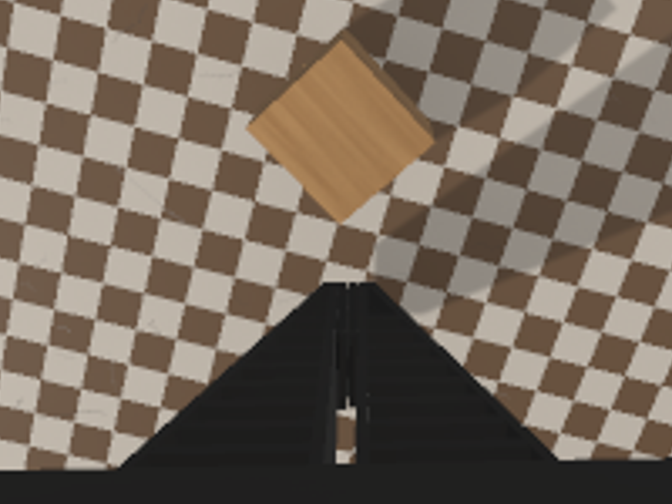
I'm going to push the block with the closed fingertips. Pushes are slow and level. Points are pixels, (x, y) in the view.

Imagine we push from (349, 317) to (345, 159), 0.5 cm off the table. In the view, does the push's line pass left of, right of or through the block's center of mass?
Through it

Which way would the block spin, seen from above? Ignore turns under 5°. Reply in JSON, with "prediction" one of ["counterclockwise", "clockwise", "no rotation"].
{"prediction": "no rotation"}
